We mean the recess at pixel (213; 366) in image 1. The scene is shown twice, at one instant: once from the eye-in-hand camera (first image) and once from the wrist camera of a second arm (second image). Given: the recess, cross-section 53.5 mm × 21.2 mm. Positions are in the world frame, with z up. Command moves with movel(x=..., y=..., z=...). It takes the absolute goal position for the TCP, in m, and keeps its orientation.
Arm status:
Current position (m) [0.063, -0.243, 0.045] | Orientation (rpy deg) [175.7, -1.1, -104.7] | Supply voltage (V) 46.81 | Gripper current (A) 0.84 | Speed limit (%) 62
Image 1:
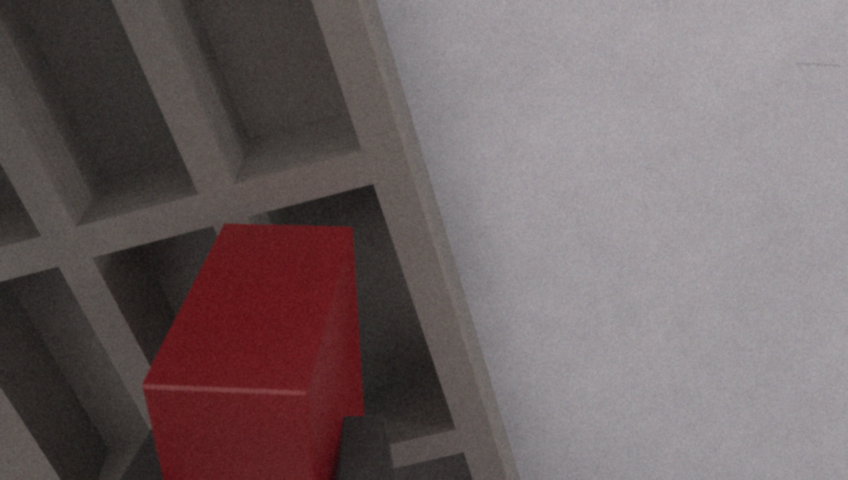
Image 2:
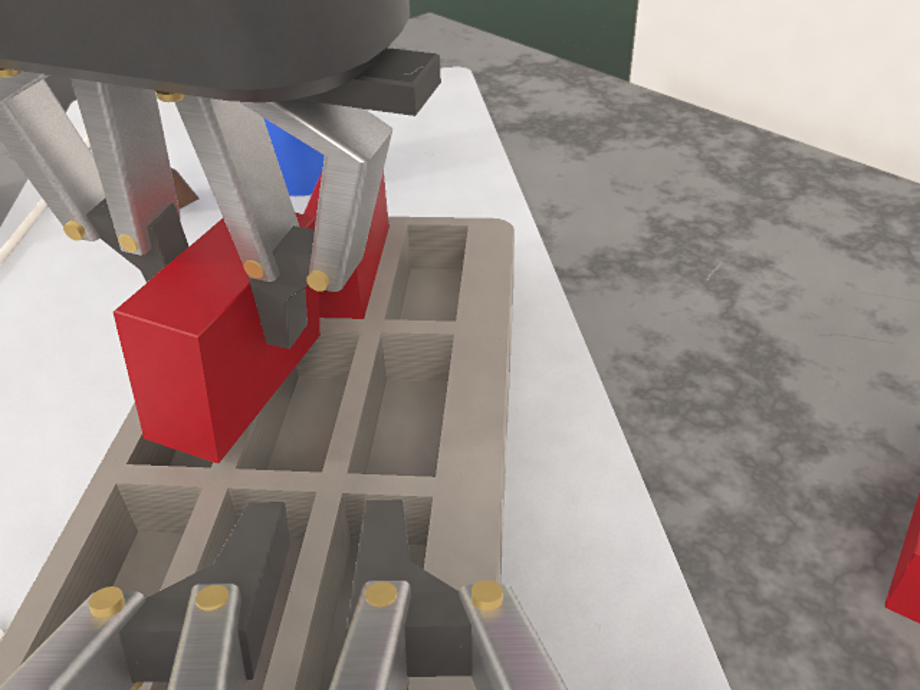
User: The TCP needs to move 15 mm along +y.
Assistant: movel(x=0.063, y=-0.228, z=0.045)

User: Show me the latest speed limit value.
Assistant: 62%

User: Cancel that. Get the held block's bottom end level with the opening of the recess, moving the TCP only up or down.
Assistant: movel(x=0.063, y=-0.243, z=0.042)
